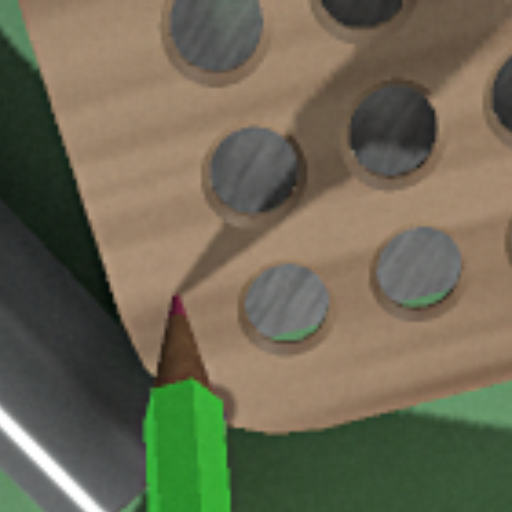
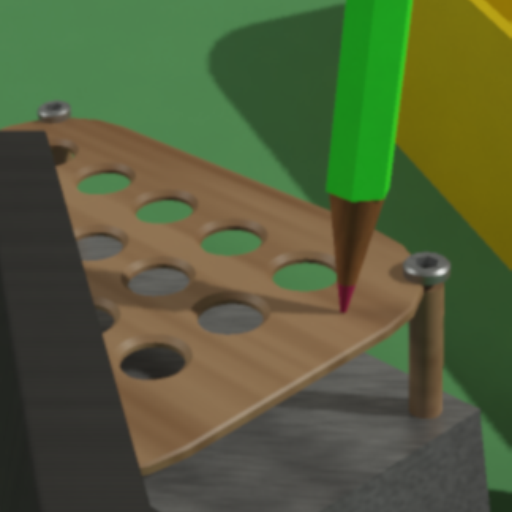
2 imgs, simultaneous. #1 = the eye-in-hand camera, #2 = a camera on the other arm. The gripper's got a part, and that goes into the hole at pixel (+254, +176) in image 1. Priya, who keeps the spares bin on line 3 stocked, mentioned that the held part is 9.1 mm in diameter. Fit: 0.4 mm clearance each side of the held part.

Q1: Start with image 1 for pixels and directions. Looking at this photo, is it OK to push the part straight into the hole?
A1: No. Swing the part's tail end 9° closer to the camera, pivoting on its leading end. Move the part 9.4 mm right and 13.4 mm closer to the camera. Then slide it straight in.
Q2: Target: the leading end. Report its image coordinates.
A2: (176, 297)
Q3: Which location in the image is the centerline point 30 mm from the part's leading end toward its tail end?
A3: (187, 472)
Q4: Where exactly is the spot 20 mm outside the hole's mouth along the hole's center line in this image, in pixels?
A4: (259, 262)
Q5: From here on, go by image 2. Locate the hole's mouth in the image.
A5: (229, 312)
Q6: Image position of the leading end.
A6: (343, 311)
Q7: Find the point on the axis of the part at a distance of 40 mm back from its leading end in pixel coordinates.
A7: (372, 58)
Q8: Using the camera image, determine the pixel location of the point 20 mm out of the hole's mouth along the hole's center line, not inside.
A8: (222, 201)
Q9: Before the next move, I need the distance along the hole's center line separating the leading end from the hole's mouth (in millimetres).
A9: 0.2 mm
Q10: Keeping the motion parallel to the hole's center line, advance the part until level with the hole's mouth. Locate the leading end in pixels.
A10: (343, 313)
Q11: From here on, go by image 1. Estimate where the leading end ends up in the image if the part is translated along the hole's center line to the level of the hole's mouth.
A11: (176, 296)
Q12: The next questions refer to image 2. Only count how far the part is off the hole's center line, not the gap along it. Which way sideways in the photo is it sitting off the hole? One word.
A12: right
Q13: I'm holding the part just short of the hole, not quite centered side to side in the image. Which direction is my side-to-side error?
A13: Rightward.
